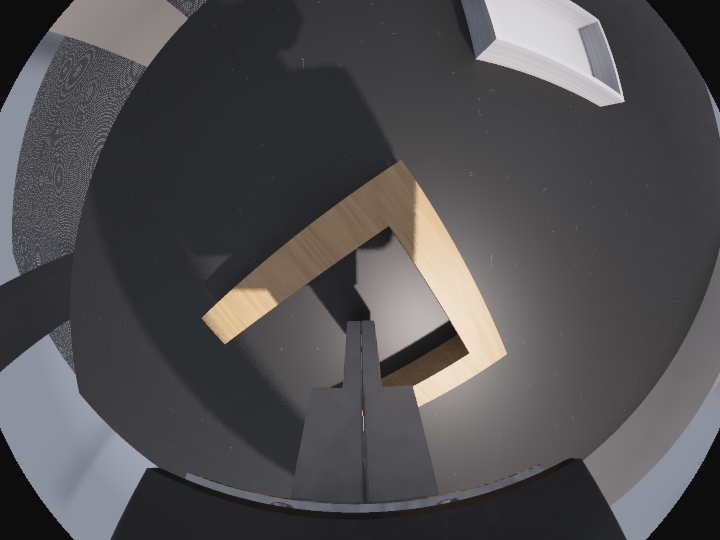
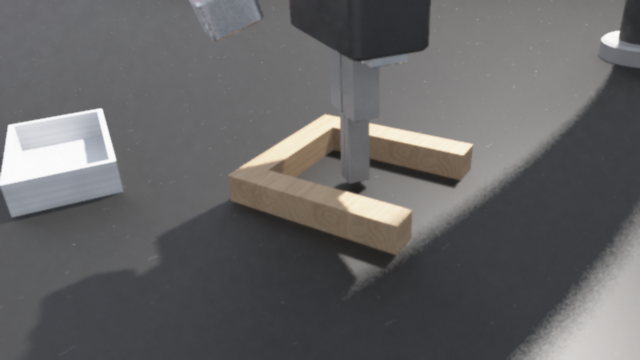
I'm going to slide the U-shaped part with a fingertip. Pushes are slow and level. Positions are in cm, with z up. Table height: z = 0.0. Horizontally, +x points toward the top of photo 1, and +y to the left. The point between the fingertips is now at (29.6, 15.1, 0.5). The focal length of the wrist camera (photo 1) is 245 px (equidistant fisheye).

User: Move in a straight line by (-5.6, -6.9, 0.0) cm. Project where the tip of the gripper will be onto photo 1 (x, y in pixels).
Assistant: (456, 392)

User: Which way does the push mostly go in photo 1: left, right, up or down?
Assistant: right

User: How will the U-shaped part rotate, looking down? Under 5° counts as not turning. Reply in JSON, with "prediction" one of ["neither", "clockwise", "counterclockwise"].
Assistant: {"prediction": "counterclockwise"}

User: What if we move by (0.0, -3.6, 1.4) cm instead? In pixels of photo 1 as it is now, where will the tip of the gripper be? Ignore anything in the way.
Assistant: (429, 344)
